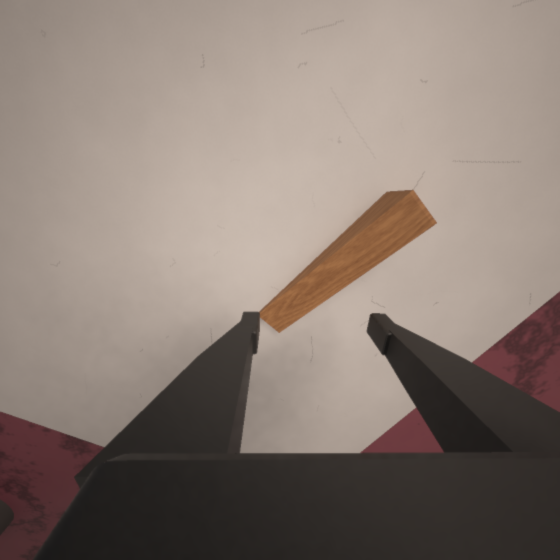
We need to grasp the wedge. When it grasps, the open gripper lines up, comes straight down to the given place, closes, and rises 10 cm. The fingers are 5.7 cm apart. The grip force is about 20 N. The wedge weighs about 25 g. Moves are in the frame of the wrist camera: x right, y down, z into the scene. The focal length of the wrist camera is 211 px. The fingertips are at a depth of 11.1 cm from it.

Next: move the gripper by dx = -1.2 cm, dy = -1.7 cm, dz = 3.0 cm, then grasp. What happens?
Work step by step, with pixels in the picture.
Open fingertips: (246, 287) and (331, 289)
Their height above the table: 1.0 cm
Way in: a finger hits the wedge at (346, 285).
Answer: A finger hits the wedge on the way in.
